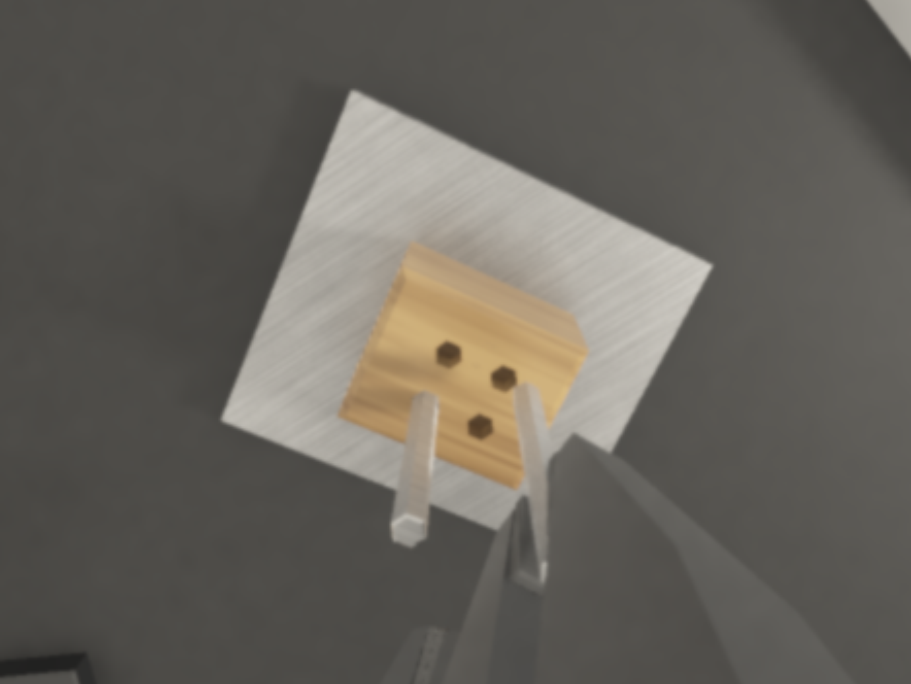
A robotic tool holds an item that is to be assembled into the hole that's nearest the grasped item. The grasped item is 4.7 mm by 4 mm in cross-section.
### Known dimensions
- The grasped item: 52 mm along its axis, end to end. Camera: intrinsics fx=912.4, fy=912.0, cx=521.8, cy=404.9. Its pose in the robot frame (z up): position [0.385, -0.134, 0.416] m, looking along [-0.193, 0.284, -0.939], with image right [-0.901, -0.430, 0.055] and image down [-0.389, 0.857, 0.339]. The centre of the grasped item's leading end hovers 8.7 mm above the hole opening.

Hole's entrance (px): (503, 379)
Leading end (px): (525, 394)
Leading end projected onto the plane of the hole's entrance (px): (522, 377)
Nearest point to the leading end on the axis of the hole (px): (505, 395)
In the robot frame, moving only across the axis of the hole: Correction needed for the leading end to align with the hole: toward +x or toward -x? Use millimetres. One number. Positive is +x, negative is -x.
2.8
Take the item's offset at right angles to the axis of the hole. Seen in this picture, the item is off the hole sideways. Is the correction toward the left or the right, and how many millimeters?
Toward the left, 3.2 mm
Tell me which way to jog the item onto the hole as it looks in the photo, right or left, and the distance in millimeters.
Left, 3.2 millimeters
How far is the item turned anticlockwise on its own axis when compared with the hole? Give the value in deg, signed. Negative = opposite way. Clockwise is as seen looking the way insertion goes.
-7
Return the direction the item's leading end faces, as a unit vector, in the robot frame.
[0.04, -0.04, -1.00]
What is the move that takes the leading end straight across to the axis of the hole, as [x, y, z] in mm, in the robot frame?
[2.8, 1.6, 0.0]
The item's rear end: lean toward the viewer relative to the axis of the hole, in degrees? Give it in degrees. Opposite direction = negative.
-3
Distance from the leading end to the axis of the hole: 3.2 mm
